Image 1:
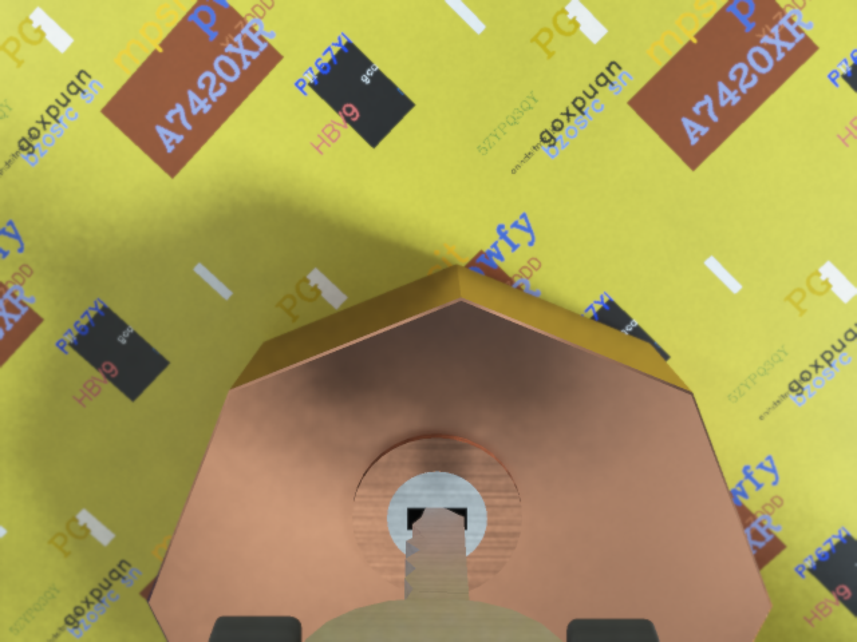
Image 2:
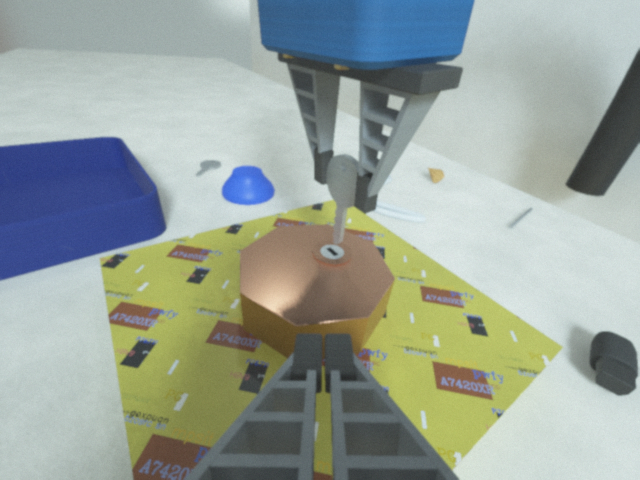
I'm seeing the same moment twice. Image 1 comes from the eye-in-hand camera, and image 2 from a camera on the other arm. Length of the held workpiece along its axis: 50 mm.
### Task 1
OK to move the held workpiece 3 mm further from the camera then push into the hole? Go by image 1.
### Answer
Yes. It's already straight, so go ahead.
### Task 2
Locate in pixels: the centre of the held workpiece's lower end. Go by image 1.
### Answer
(434, 516)
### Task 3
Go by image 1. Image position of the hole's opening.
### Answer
(437, 518)
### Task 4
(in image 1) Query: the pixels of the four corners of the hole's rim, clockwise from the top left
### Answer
(406, 507), (467, 507), (467, 530), (406, 529)
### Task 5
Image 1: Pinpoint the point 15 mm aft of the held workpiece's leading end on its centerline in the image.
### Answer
(434, 571)
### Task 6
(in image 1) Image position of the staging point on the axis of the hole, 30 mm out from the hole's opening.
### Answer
(437, 639)
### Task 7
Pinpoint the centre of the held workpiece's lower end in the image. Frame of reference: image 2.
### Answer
(336, 242)
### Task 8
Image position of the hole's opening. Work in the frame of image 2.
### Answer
(332, 251)
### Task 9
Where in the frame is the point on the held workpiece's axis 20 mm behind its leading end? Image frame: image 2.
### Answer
(340, 211)
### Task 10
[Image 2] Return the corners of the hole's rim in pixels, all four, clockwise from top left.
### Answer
(325, 248), (330, 247), (338, 254), (334, 256)
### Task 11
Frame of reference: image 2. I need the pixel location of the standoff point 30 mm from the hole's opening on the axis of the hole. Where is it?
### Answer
(338, 204)
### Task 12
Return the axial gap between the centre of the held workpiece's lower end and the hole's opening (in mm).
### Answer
5
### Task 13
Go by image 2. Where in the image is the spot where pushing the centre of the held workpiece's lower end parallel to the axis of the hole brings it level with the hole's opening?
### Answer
(335, 250)
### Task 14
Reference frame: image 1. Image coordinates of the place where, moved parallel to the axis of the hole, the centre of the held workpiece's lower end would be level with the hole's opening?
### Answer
(434, 500)
